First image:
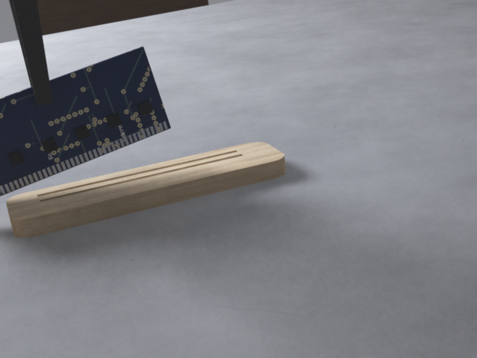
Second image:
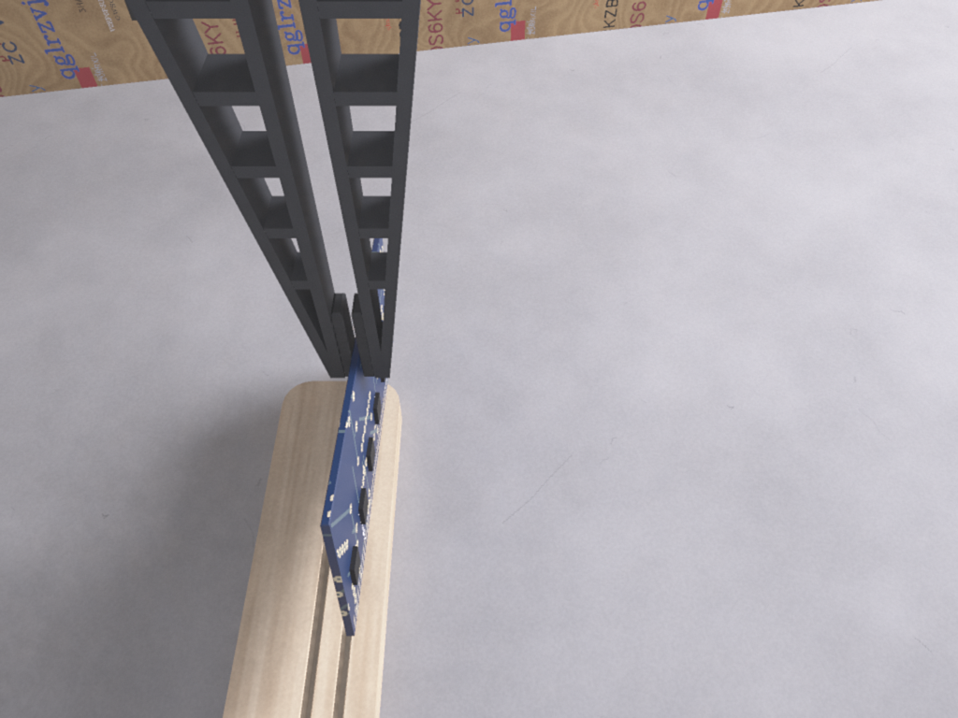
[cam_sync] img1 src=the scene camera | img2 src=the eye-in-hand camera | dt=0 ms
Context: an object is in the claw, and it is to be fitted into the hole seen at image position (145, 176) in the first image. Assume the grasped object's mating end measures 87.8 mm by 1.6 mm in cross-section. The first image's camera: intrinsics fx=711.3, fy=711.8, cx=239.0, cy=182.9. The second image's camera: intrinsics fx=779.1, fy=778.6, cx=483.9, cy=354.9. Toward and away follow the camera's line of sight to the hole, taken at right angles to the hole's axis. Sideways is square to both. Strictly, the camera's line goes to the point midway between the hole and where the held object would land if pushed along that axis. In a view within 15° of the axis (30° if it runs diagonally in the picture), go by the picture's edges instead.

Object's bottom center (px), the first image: (74, 166)
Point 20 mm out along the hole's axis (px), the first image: (138, 131)
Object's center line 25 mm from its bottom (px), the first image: (52, 111)
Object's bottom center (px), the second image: (374, 463)
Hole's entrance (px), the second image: (322, 585)
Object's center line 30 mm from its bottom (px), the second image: (360, 372)
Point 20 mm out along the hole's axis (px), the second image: (306, 549)
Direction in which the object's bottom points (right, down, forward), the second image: [0.00, 0.74, 0.67]
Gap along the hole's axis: 7.9 mm
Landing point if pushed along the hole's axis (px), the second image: (377, 479)
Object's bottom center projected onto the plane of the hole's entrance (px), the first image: (78, 183)

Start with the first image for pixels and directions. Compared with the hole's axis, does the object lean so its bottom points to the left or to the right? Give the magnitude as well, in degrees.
Right, 10°

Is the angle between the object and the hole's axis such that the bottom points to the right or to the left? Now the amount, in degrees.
Right, 10°

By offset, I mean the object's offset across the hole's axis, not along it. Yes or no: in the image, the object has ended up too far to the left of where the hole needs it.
Yes

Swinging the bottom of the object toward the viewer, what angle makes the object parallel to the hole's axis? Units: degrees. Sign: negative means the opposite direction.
2

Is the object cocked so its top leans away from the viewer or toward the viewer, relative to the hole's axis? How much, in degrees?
Toward, 2°

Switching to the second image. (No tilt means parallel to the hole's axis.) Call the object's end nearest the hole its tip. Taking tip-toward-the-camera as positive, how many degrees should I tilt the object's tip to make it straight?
-9 degrees

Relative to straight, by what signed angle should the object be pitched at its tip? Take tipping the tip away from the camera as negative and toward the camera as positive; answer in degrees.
-9°
